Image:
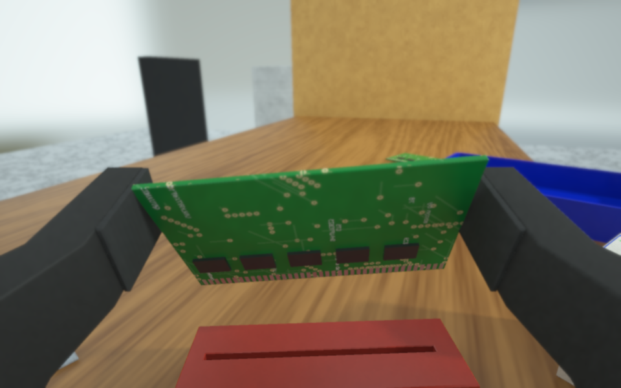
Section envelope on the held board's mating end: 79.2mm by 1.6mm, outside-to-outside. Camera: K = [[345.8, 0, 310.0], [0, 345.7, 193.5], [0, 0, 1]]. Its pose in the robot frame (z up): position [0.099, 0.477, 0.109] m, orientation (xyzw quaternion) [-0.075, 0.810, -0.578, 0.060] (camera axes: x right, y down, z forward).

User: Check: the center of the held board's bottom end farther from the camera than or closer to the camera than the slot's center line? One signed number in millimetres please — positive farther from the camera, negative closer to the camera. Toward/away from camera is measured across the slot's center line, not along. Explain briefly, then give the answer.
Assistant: Bottom at [320, 275], slot at [321, 352]
Gap along the axis ≈ 29.2 mm
Pushed straight in, it lands at [320, 346]
Its miss has a component of 5.4 px farther from the camera
Scale that way ≈ 2.14 px/mm
Offset = 5.4 / 2.14 = 2.5 mm
Answer: 2.5

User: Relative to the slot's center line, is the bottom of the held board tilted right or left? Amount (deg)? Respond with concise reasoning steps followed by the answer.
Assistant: Bottom at [320, 275]
30 mm back along its center line: [312, 221]
If it were straight, that would be at [320, 188]
The difference has a component of 7.5 px left
At about 3.56 px/mm, that's 7.5 / 3.56 = 2.1 mm
Its top leans asin(2.1 / 30) = 4° that way, so its bottom points right
Answer: 4° right

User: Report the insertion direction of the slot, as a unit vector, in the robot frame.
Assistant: [0.00, 0.00, -1.00]

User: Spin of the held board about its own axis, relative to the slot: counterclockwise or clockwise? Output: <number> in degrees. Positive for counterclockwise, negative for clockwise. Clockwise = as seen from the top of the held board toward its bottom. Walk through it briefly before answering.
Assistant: Across its bottom, its midline runs from [207, 283] to [437, 267]
Matched to the slot, that would run from [206, 287] to [436, 263]
So it's rolled about 2° clockwise
Answer: -2

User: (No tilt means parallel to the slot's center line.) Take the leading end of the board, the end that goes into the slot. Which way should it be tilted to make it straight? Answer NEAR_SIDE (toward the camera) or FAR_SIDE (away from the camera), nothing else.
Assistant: NEAR_SIDE

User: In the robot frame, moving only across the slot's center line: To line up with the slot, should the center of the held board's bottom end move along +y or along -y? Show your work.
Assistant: Move right ≈ 0.2 mm, along [-0.99, -0.16, 0.00]
Move farther from the camera ≈ -2.5 mm, along [0.16, -0.99, 0.00]
y: 0.2 × -0.16 + -2.5 × -0.99 = 2.4 mm
Answer: +y

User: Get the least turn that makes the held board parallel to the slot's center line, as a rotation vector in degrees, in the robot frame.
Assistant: [31, 1, 0]

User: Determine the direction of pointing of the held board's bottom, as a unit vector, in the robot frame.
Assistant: [0.01, -0.51, -0.86]

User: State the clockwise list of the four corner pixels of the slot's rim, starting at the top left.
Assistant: [207, 353], [431, 345], [434, 351], [205, 359]

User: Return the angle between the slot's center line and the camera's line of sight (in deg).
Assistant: 46

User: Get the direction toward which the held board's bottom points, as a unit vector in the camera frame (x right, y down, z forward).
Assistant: [0.09, 0.65, 0.76]

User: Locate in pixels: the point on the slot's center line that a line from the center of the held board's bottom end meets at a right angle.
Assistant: [321, 279]
